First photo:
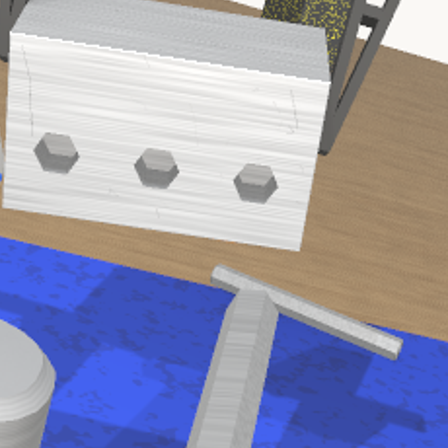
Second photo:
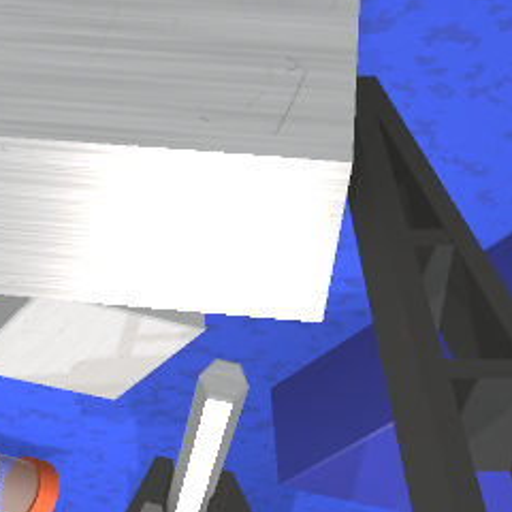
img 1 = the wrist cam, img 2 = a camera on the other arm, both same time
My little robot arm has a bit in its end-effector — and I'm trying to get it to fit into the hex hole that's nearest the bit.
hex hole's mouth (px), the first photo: [255, 183]
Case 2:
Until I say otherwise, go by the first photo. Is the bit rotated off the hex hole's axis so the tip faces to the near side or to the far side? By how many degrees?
3° to the far side
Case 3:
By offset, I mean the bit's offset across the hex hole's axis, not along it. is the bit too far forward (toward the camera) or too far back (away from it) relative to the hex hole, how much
too far forward, 4.2 mm
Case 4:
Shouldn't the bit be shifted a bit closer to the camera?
No
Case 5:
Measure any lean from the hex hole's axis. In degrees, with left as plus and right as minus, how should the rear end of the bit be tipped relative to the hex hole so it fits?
-5°
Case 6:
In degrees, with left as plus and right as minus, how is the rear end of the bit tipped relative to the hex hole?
+5°
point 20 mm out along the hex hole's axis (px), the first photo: [254, 230]
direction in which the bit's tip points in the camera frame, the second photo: [0.04, -0.50, -0.86]
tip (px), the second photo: [224, 380]
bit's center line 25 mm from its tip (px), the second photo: [206, 441]
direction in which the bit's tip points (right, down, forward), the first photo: [0.10, -0.54, 0.84]
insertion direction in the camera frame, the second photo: [-0.05, -0.48, -0.87]
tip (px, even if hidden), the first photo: [252, 309]
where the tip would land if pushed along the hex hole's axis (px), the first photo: [257, 160]
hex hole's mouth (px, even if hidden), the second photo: [238, 150]
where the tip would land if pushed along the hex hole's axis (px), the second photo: [233, 185]
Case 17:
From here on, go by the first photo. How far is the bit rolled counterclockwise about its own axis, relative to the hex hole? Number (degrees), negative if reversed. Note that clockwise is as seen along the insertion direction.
+7
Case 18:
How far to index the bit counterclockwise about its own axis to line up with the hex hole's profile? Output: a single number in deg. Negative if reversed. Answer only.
-7
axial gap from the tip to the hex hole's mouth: 56.9 mm
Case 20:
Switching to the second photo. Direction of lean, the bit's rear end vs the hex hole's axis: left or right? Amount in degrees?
5° left
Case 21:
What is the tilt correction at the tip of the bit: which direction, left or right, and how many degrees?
Left, 5°
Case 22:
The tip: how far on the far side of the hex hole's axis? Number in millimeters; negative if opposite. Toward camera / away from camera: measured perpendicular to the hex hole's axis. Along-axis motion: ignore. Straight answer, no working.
-4.2
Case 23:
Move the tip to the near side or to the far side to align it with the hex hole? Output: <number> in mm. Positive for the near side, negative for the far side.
-4.2
